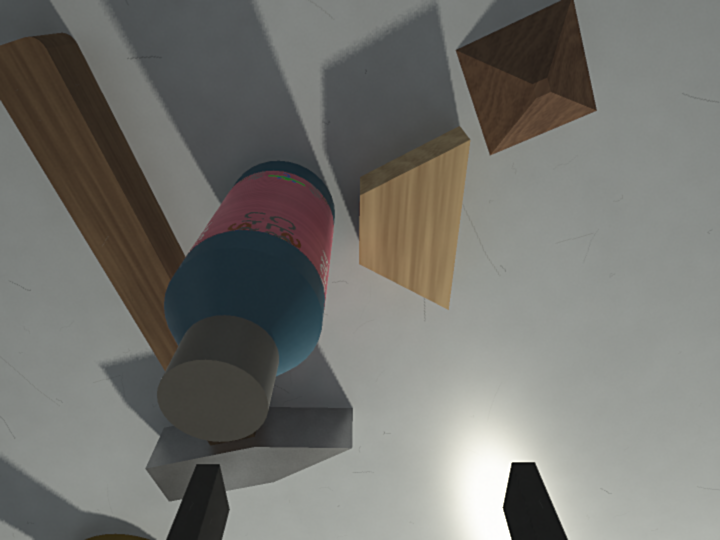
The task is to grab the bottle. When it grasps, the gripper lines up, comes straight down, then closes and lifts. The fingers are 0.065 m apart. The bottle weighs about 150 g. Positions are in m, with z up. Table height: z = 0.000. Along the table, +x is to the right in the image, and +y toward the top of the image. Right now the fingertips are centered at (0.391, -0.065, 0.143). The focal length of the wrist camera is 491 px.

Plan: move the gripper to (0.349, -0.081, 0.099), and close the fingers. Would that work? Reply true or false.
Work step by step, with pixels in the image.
Open fingertips: (135, 401) and (335, 400)
Their height above the table: 0.099 m
Way in: clear.
The fingers overlap it by 0.001 m from their tips.
They only catch its edge, so the first finger pushes it aside.
Answer: false
